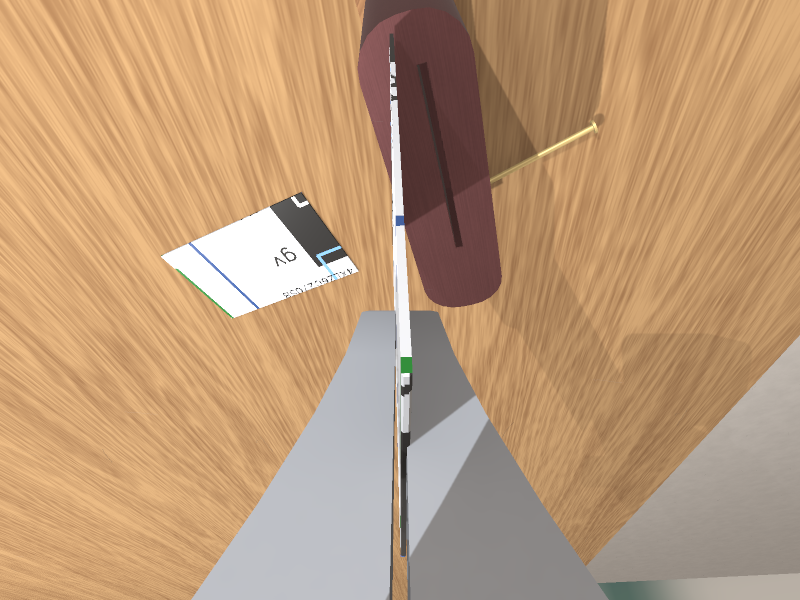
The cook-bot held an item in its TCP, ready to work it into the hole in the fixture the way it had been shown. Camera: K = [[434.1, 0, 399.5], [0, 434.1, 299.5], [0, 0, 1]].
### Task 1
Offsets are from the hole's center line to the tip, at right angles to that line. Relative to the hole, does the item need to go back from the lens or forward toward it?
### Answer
Back from the lens, 8.2 mm.
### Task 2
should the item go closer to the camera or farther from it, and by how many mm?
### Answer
farther from the camera, 8.2 mm
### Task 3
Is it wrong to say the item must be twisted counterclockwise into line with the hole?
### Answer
No
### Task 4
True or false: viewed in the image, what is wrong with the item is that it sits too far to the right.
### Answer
False
